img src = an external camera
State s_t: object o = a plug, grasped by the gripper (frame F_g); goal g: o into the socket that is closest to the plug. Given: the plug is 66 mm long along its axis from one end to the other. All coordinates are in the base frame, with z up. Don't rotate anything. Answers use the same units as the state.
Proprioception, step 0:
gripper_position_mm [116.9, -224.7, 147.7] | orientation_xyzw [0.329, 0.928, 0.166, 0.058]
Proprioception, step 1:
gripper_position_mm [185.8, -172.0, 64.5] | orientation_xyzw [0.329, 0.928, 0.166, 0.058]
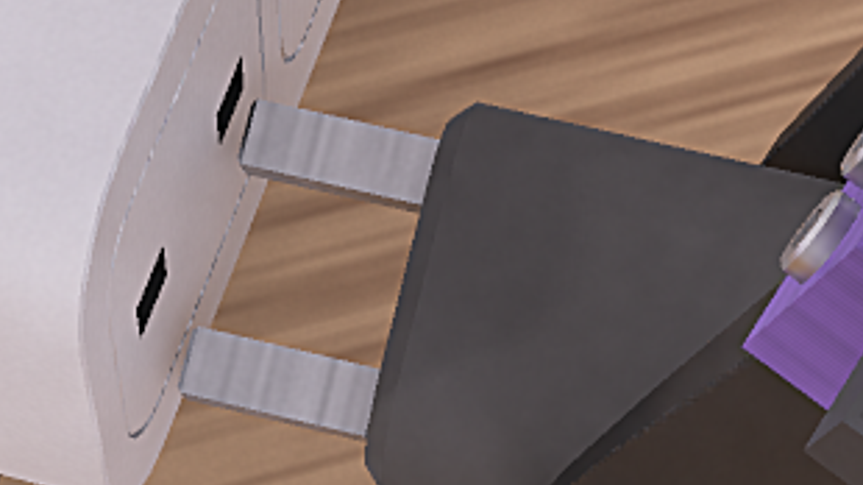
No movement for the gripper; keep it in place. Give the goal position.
[185.8, -172.0, 64.5]
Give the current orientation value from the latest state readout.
[0.329, 0.928, 0.166, 0.058]
